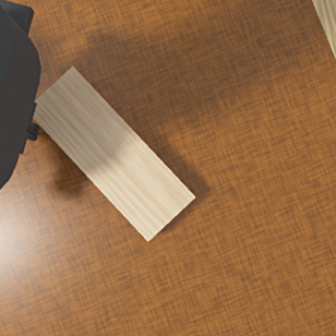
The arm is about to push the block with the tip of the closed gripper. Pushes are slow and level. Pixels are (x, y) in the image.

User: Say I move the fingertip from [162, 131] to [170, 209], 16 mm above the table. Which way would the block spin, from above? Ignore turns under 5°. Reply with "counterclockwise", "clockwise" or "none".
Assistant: clockwise
